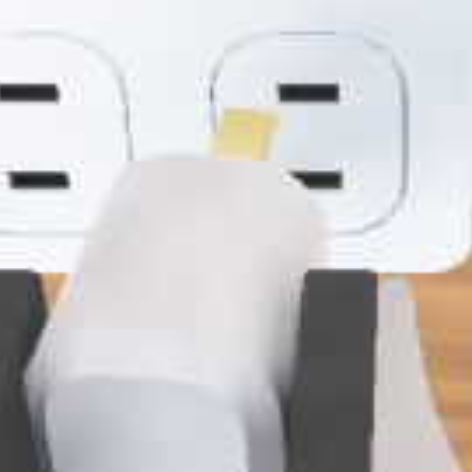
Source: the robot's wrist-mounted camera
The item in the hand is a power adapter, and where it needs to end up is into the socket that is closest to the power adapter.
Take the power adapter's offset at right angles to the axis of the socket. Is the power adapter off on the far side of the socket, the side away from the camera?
Yes
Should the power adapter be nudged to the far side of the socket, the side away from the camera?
No
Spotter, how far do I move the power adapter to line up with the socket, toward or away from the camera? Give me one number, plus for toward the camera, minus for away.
+1.1 mm
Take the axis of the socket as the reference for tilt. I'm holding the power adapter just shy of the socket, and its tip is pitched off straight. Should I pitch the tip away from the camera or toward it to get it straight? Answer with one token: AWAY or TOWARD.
AWAY
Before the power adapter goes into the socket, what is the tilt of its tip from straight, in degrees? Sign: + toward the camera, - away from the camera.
+5°
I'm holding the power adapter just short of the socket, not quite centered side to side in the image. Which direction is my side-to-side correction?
Rightward.
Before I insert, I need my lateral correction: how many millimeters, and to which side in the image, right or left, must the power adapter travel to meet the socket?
6.3 mm, right
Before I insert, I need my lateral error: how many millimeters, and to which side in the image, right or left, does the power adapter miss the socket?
6.3 mm, left
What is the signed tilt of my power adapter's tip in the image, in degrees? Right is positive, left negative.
6°
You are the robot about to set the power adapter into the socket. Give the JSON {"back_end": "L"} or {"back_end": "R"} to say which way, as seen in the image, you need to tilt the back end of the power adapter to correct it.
{"back_end": "R"}
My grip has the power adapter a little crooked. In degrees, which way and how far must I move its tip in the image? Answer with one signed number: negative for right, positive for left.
6°
